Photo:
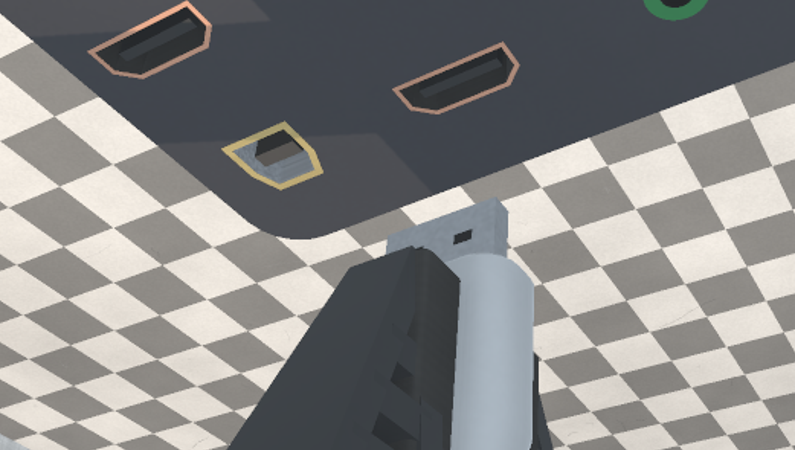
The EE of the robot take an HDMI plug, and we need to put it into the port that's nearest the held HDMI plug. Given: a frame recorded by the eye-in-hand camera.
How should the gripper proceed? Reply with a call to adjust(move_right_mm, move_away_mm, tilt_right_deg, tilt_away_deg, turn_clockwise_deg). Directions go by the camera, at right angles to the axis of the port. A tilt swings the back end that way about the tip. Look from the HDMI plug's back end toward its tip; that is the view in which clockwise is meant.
adjust(-0.2, -0.2, 0, 0, 0)
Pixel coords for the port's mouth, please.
(460, 83)
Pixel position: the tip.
(451, 226)
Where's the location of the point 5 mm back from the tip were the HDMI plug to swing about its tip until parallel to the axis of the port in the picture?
(449, 262)
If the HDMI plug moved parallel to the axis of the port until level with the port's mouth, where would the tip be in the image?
(461, 84)
